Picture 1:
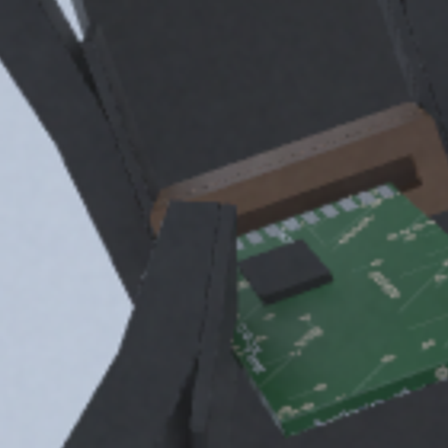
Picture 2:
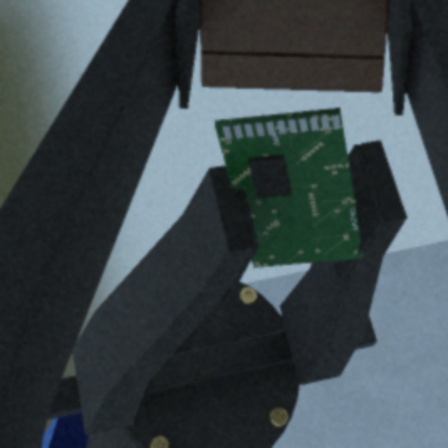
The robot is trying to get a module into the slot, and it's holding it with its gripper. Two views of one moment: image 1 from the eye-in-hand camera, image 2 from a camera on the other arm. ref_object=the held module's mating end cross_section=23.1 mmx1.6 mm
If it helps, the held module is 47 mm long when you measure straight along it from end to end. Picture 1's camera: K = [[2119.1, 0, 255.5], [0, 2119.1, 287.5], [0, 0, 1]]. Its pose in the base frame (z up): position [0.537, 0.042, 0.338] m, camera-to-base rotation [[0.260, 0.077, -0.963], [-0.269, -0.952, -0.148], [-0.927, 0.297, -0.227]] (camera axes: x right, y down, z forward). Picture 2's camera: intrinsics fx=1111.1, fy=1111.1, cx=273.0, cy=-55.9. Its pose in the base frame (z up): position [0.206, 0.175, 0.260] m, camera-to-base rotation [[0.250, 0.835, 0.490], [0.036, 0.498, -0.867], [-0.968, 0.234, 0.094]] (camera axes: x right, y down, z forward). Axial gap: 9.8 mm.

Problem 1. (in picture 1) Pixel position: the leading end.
(285, 227)
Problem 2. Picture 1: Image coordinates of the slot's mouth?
(305, 209)
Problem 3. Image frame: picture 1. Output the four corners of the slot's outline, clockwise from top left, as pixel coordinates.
(187, 232), (412, 153), (423, 185), (199, 264)
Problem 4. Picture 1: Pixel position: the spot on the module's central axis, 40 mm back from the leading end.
(393, 353)
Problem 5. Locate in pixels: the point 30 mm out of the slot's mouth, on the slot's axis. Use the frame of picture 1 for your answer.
(314, 247)
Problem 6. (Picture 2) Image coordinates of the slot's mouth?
(292, 72)
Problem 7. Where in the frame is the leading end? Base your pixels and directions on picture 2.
(277, 116)
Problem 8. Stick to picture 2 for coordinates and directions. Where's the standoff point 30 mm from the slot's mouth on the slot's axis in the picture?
(288, 200)
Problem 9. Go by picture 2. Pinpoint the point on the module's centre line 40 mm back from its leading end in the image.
(304, 241)
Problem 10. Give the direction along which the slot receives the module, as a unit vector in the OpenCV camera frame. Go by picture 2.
[0.01, -0.87, -0.50]
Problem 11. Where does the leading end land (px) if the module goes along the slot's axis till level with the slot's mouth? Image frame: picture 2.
(278, 72)
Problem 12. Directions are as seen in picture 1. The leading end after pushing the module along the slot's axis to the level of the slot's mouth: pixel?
(283, 216)
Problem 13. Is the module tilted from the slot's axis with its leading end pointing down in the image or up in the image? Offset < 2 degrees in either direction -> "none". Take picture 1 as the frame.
Up
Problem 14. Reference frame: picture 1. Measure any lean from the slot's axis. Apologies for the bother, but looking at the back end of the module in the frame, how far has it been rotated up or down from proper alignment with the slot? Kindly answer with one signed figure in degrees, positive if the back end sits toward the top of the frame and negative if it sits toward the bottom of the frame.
-8°
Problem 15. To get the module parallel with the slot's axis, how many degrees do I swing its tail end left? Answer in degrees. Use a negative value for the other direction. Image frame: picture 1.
12
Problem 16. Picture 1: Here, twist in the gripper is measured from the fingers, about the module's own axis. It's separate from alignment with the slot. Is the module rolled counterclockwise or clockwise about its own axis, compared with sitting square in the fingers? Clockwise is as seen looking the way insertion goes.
Counterclockwise
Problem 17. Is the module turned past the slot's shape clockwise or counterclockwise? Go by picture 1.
clockwise
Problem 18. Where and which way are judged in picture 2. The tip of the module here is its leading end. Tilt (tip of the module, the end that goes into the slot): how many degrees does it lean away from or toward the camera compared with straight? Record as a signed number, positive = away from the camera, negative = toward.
-12°
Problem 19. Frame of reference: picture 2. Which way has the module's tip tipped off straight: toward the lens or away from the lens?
Toward the lens, by 12°.
